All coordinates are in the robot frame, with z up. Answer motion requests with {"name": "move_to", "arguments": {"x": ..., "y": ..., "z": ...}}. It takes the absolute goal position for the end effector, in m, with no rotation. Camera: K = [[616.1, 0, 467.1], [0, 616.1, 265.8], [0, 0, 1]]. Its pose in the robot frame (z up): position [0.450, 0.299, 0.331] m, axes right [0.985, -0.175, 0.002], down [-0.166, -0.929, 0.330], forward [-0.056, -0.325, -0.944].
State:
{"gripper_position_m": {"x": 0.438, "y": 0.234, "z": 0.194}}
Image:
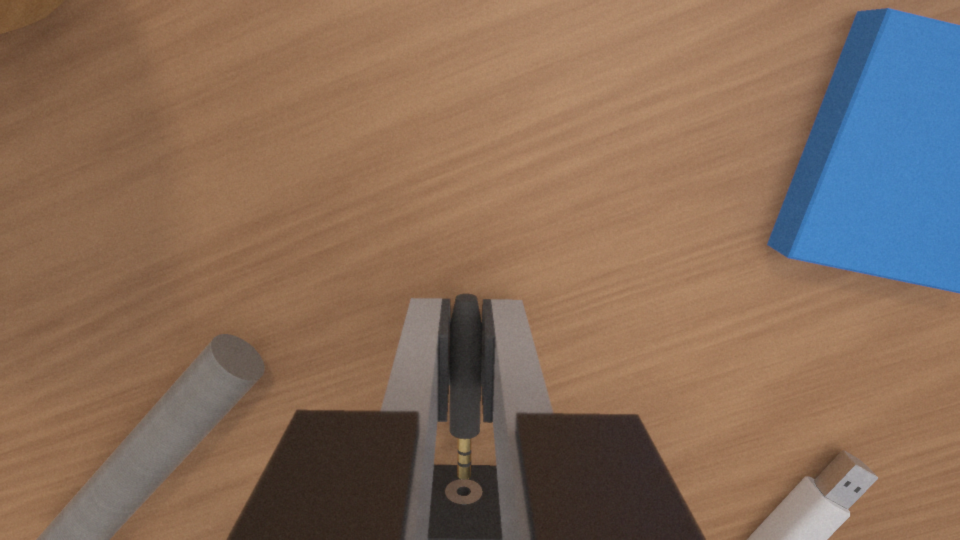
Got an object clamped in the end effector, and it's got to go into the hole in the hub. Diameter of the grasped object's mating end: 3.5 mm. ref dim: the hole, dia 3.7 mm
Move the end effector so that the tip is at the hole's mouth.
{"name": "move_to", "arguments": {"x": 0.437, "y": 0.230, "z": 0.194}}
